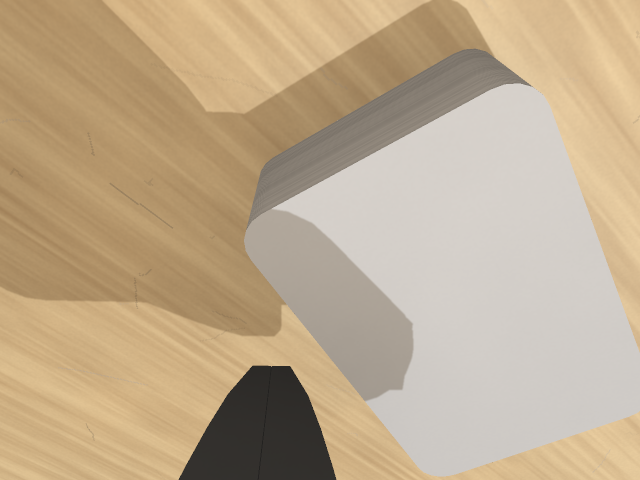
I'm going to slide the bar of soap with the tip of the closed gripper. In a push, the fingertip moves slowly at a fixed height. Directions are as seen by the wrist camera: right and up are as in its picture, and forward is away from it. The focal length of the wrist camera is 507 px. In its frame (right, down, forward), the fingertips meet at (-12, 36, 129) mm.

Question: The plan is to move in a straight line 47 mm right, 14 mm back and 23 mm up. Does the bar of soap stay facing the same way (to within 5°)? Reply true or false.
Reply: true
